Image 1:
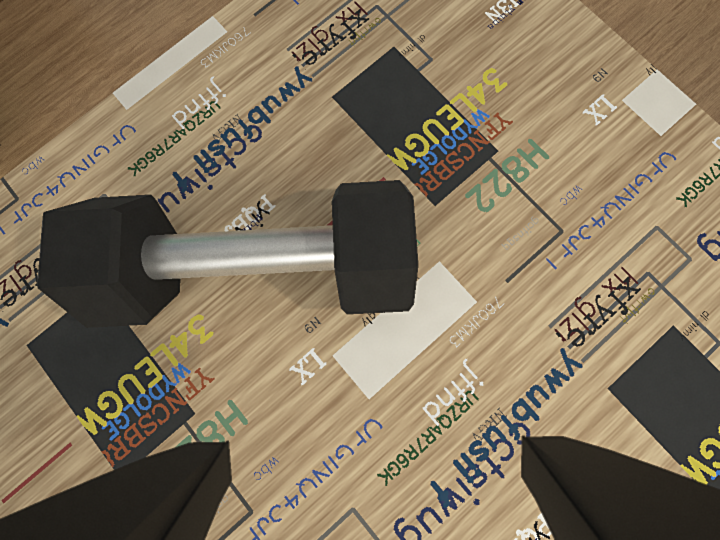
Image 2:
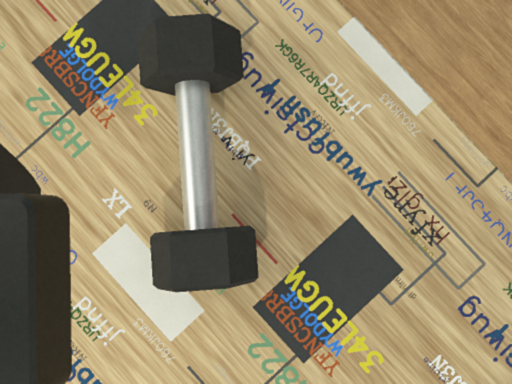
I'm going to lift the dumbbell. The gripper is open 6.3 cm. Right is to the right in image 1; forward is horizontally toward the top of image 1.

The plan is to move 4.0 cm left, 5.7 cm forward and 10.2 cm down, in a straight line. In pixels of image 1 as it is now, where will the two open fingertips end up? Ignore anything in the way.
(232, 270) and (355, 266)

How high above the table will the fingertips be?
4.0 cm

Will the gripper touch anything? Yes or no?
Yes

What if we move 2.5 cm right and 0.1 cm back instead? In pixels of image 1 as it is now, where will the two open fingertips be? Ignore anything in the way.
(343, 469) and (638, 464)

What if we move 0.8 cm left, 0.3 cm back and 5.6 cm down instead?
(263, 415) and (436, 412)

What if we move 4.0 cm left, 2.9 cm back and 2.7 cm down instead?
(122, 533) and (344, 531)

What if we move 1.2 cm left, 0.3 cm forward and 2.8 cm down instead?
(225, 414) and (440, 410)

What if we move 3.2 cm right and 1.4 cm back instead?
(377, 532) and (681, 528)

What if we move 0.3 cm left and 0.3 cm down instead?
(222, 456) and (502, 451)

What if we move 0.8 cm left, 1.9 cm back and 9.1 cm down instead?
(285, 433) and (425, 430)

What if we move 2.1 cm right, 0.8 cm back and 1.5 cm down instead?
(334, 474) and (585, 470)
